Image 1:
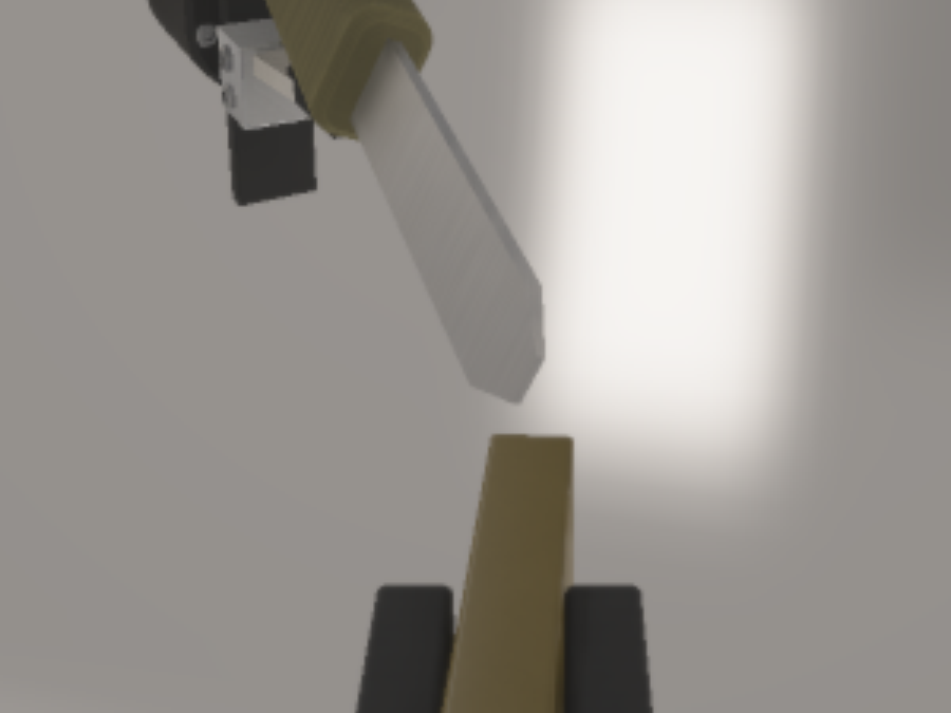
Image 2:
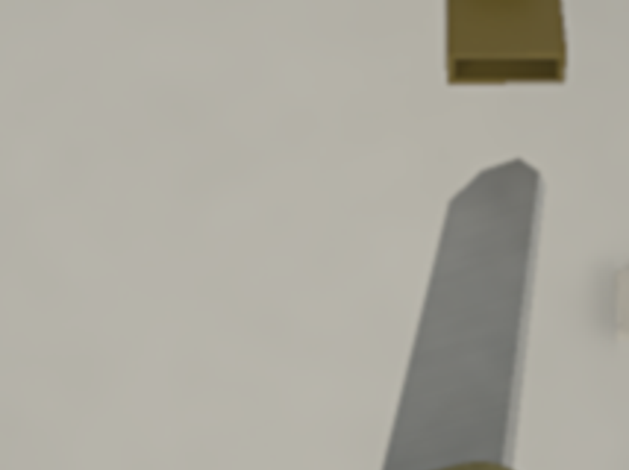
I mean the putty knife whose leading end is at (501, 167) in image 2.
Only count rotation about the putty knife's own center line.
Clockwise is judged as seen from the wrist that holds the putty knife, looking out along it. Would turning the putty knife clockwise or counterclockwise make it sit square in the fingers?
Clockwise
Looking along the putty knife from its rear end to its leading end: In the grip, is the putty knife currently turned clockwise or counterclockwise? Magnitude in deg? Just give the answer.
Counterclockwise, 25°
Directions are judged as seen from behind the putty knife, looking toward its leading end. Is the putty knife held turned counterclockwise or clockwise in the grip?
Counterclockwise
